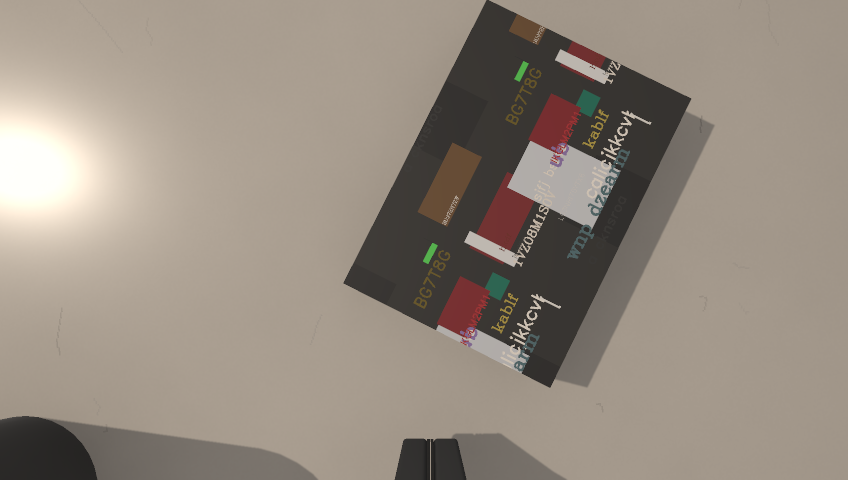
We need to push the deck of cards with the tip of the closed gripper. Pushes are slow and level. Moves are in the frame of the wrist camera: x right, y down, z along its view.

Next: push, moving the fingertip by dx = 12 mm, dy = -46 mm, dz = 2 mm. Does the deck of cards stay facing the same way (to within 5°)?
Yes
